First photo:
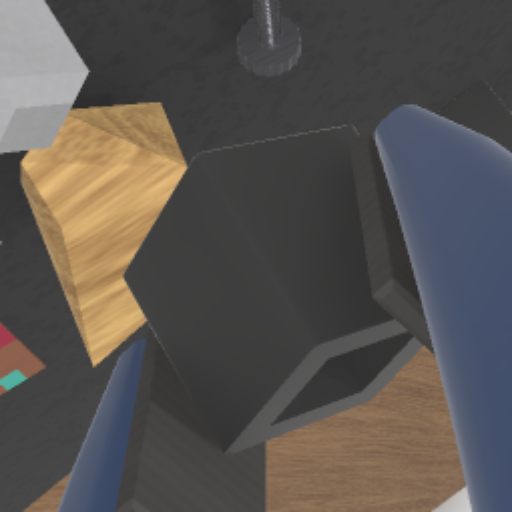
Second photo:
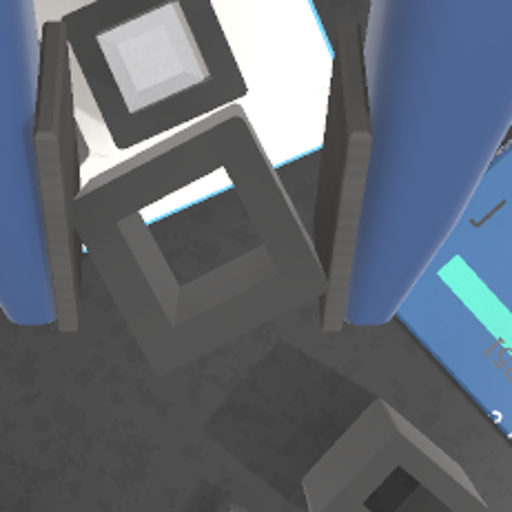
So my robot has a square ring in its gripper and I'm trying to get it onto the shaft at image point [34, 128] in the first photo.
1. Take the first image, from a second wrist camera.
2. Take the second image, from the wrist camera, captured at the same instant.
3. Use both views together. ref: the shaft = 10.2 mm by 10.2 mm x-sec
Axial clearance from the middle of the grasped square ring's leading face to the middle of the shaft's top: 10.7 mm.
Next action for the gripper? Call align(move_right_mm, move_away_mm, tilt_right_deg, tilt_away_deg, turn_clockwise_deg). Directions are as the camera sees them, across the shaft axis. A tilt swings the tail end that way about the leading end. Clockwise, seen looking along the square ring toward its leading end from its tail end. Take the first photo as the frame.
align(-12.9, -14.4, 1, -2, 4)

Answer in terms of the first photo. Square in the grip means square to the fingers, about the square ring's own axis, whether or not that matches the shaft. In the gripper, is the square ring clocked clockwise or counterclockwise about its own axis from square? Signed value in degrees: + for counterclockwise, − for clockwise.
28

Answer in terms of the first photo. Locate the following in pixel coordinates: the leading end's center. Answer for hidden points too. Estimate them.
[236, 200]

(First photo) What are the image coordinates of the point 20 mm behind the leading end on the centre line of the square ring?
[339, 363]

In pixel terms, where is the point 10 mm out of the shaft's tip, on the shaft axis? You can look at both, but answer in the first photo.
[81, 209]

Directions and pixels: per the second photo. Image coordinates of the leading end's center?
[201, 217]

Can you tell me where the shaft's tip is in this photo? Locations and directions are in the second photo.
[150, 58]

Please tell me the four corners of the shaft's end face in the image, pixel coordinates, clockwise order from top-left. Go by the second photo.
[116, 45], [163, 24], [183, 71], [137, 92]

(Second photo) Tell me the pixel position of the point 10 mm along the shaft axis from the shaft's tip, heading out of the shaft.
[148, 59]

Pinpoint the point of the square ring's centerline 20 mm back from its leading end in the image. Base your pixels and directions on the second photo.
[198, 245]

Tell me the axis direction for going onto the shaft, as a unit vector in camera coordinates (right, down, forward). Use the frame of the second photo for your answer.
[0.00, -0.19, 0.98]

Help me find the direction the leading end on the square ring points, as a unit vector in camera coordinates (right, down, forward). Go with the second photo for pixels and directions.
[0.03, -0.21, 0.98]

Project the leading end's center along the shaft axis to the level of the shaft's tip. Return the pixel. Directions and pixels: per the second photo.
[200, 206]

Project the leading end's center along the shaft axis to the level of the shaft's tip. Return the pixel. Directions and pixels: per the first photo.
[185, 123]

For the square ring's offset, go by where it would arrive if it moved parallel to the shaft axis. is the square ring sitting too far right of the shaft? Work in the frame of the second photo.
yes

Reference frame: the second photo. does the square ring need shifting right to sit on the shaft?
no
